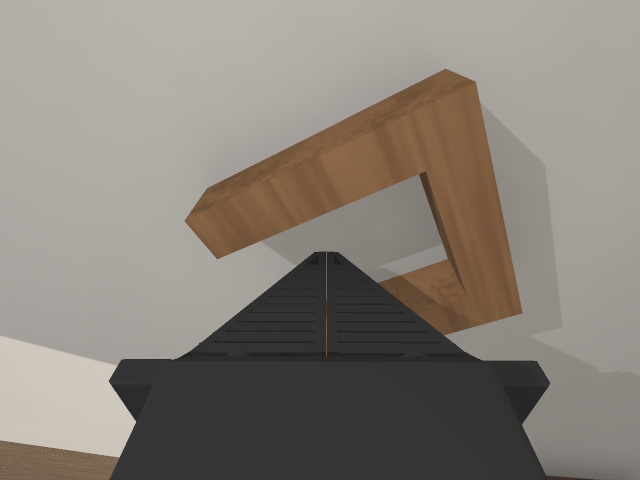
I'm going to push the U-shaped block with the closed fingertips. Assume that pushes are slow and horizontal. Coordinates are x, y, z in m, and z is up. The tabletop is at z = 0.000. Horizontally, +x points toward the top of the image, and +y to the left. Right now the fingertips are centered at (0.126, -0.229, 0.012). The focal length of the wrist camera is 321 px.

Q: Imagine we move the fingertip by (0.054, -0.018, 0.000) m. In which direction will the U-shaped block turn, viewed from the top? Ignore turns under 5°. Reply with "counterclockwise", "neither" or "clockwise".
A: clockwise
